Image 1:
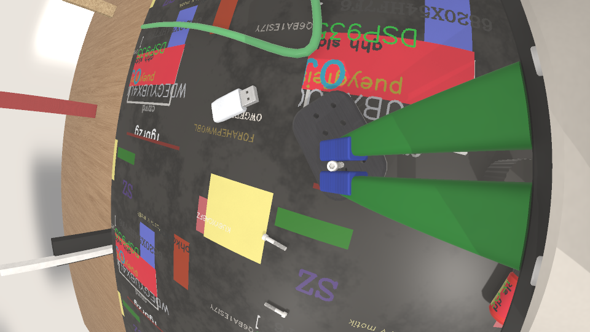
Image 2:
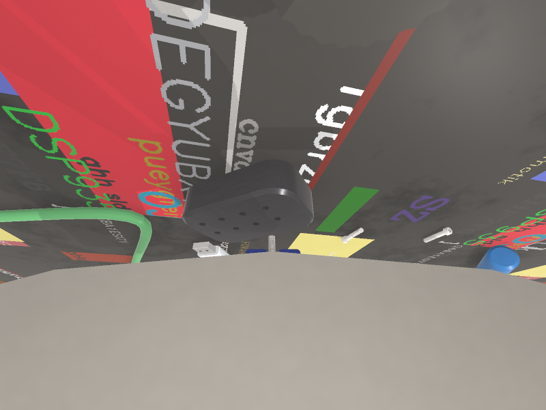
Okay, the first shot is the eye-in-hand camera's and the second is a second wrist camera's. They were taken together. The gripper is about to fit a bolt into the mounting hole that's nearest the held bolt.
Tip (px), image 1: (341, 164)
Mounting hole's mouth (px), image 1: (344, 169)
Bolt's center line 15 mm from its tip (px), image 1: (334, 165)
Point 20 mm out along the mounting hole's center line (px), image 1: (335, 170)
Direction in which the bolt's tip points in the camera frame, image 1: [0.40, -0.03, 0.92]
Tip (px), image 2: (271, 236)
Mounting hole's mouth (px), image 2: (277, 218)
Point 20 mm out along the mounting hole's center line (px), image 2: (277, 262)
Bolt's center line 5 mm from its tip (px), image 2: (272, 247)
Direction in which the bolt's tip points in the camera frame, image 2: [-0.03, -0.86, 0.51]
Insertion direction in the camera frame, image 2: [0.00, -0.86, 0.50]
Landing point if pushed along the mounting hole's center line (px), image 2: (271, 218)
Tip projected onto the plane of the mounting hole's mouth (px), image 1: (344, 164)

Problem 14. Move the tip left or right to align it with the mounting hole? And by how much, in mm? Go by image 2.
Right, 2.6 mm

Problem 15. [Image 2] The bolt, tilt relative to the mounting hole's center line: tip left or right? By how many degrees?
Left, 2 deg

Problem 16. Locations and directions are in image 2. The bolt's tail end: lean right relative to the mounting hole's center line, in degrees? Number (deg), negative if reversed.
2

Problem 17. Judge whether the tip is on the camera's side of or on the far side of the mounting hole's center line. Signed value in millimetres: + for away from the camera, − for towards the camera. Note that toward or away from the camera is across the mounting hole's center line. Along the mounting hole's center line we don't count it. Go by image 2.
-0.4
